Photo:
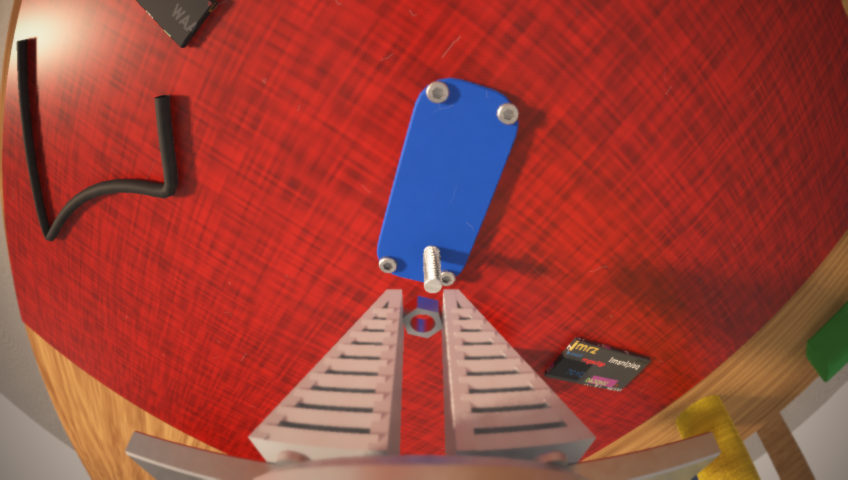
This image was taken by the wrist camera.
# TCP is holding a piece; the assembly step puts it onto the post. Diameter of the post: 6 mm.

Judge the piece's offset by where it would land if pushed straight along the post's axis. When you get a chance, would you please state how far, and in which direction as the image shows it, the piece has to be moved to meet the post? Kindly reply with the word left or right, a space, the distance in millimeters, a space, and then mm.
right 2.9 mm
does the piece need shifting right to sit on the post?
yes
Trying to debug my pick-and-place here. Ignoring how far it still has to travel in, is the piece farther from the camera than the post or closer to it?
Closer
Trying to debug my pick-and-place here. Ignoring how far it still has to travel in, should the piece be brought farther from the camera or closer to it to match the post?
Farther
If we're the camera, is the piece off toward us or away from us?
toward us
